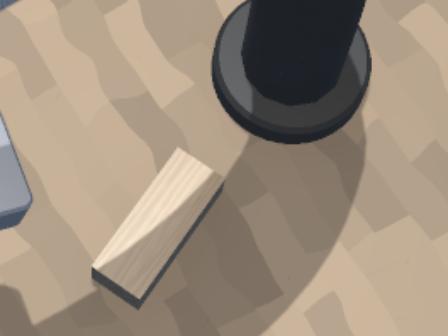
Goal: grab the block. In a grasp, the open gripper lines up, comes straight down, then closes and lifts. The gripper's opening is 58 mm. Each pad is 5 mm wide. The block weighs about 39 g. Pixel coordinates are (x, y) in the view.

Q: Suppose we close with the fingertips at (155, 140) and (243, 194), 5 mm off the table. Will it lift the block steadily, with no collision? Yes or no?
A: No
